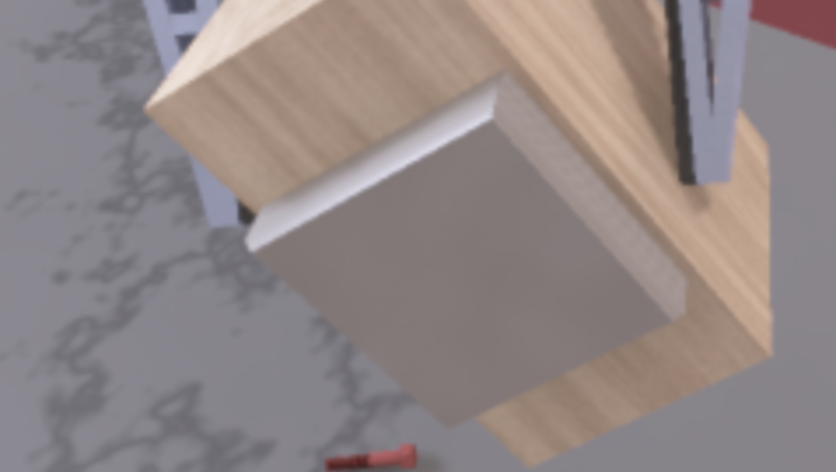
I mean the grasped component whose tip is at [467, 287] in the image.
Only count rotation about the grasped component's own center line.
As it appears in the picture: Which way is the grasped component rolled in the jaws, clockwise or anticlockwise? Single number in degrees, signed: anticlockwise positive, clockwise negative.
26.1

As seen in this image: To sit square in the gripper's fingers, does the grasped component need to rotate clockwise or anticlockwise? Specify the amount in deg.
26.1 degrees clockwise

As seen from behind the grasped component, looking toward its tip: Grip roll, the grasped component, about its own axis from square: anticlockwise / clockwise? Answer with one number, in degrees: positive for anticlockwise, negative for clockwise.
-26.1
